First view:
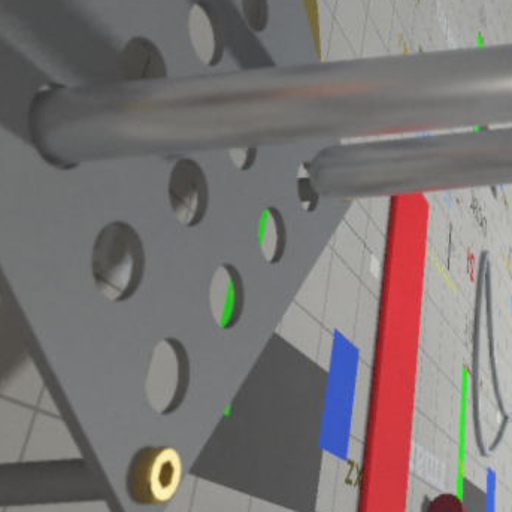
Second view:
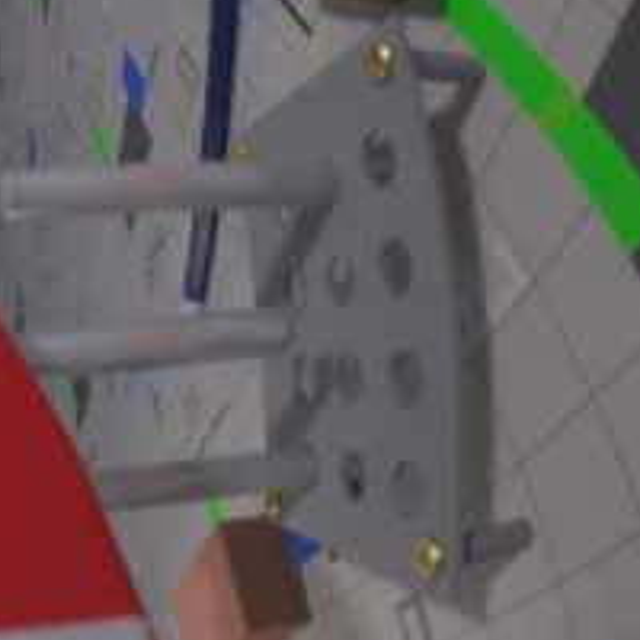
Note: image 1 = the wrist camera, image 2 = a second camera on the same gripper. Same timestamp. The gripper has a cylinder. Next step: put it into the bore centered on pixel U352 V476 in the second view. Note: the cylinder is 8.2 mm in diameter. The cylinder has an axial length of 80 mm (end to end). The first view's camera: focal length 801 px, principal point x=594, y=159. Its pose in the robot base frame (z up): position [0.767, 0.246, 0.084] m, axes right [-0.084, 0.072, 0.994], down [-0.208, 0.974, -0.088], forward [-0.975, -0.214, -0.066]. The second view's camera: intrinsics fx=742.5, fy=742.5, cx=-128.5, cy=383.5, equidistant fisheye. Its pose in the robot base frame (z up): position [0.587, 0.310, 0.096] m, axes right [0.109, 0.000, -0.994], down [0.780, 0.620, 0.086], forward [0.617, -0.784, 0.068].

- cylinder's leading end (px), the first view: x=311, y=175
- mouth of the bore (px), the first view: x=119, y=260
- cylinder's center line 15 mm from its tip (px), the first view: x=410, y=165
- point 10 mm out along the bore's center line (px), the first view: x=201, y=253
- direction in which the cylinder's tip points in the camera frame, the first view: [-0.99, 0.10, 0.09]
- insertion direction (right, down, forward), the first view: [-0.99, 0.09, 0.07]
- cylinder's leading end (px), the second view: x=292, y=329
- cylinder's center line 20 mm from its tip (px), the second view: x=183, y=340
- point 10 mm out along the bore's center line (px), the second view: x=306, y=483
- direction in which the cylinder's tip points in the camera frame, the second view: [0.99, -0.10, -0.09]
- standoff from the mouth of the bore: 13.1 mm
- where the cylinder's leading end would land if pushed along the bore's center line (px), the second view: x=355, y=325
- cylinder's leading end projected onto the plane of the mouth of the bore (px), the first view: x=226, y=183
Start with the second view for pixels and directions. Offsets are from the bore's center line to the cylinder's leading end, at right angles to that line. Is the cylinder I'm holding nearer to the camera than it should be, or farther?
It's nearer than it should be.
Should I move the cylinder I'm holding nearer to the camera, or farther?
I should move it farther.
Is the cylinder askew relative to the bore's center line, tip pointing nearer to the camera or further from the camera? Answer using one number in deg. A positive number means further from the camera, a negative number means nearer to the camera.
-1
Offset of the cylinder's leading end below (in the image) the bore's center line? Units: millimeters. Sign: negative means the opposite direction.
-26.0
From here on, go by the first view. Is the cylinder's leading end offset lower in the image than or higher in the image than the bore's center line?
higher
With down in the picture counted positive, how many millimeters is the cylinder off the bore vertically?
-8.9 mm
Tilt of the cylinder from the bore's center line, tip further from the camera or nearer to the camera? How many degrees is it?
further, 1 degree
